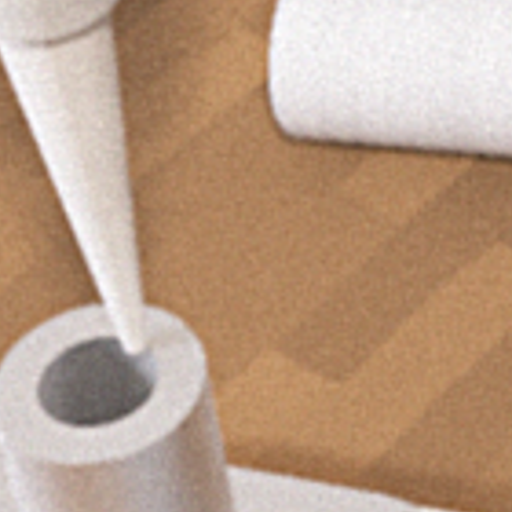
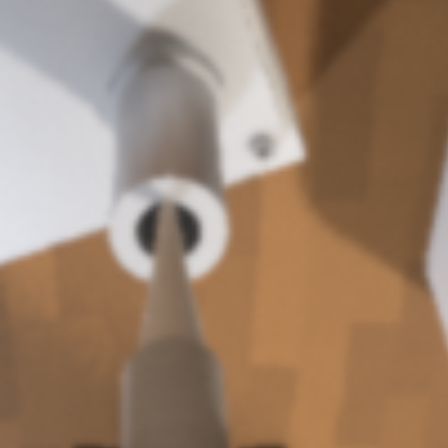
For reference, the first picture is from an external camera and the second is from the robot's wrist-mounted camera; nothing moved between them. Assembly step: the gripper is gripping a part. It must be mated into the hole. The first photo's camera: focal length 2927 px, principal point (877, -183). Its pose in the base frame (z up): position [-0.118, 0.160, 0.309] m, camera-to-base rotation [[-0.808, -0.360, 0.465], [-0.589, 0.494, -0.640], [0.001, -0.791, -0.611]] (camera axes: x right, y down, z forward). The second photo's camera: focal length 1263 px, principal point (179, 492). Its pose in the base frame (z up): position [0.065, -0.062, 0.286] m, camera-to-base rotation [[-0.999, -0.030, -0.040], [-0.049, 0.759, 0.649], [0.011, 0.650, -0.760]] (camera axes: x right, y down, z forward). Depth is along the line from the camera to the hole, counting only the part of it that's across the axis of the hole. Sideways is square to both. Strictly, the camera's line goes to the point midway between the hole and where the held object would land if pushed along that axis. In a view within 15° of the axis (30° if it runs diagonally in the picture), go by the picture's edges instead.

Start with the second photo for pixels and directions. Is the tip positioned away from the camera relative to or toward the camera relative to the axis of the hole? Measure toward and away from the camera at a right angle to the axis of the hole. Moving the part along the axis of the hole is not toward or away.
Toward
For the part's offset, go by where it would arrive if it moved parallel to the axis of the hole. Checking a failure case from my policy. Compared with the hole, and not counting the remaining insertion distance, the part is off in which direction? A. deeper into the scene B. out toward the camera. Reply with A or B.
B
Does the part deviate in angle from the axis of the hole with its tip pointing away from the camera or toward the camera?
Toward
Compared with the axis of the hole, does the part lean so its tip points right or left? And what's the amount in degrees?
Left, 0.8 degrees
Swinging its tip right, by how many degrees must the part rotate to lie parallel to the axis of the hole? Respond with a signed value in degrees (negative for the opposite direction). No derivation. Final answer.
0.8
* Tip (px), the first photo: (136, 345)
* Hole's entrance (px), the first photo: (98, 381)
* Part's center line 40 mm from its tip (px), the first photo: (62, 59)
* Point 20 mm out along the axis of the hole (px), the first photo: (64, 239)
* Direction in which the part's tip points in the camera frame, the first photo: [0.01, 0.77, 0.64]
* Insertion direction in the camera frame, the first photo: [0.00, 0.79, 0.61]
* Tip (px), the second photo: (167, 205)
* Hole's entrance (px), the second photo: (168, 232)
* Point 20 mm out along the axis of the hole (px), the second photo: (169, 292)
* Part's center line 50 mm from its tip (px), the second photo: (173, 381)
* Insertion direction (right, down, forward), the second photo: [-0.01, -0.65, 0.76]
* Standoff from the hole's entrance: 0.2 mm
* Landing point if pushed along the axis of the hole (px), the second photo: (167, 204)
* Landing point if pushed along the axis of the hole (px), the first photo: (136, 346)
